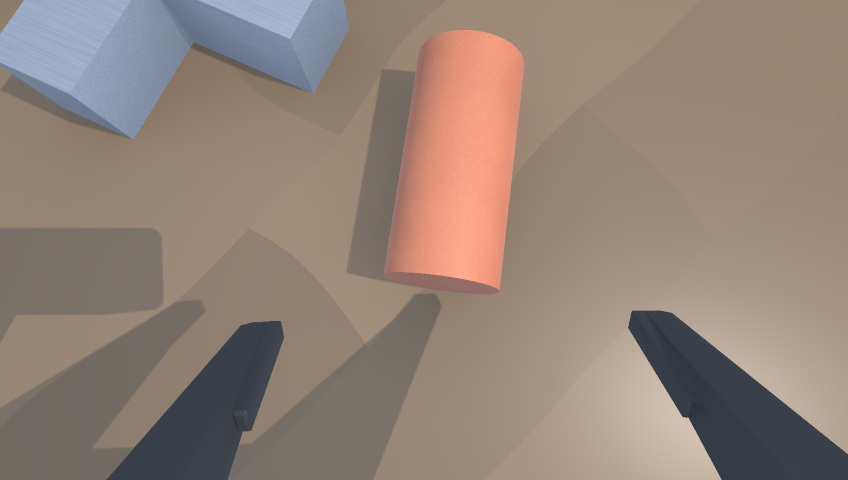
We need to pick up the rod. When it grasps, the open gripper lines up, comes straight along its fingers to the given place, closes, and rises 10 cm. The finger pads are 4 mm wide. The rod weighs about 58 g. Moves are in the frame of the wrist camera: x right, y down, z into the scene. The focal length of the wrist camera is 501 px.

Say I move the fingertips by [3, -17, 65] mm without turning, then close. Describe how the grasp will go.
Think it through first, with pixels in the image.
Open fingertips: [350, 239] and [554, 233]
Their height above the table: 7 mm
Way in: clear.
The fingers overlap it by 30 mm from their tips.
Width at the pads: 34 mm
Once gripped, the pads press on it about 10° from head-on.
Weight: about 58 g
Center of mass: [456, 168]
The pads can hold that.
Answer: It's held firmly, and lifts cleanly.
